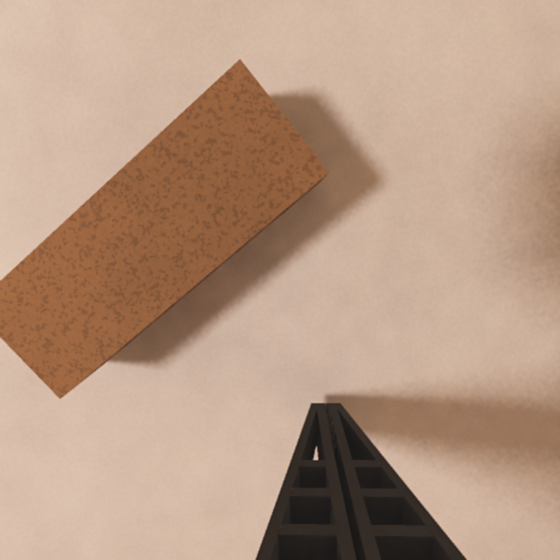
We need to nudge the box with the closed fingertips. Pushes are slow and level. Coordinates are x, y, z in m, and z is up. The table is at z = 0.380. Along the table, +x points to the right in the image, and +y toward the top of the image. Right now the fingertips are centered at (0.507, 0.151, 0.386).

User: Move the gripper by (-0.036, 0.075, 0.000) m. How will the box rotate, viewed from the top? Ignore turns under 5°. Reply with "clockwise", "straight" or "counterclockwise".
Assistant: counterclockwise

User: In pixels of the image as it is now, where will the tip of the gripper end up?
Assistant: (188, 148)
